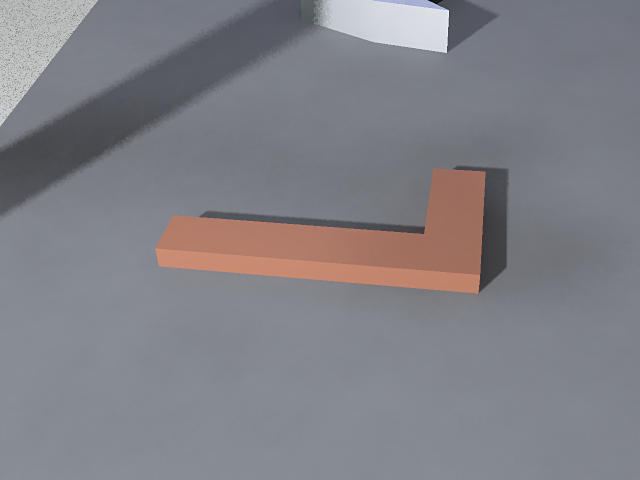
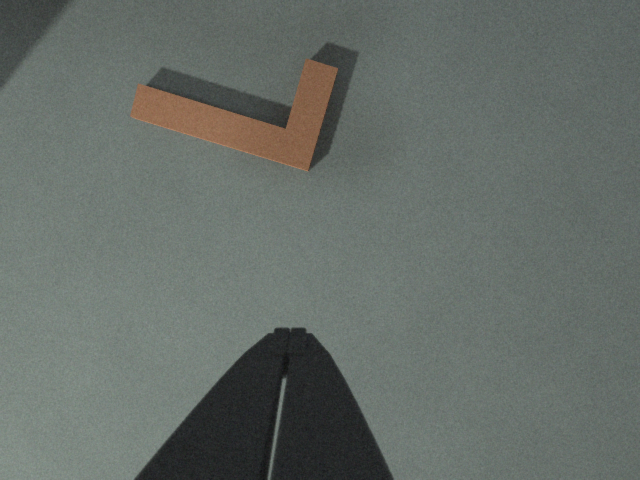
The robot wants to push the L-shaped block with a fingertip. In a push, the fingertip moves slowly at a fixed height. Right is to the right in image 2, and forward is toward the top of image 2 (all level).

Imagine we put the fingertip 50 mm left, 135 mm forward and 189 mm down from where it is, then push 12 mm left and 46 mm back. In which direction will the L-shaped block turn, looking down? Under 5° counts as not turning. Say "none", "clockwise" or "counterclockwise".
counterclockwise
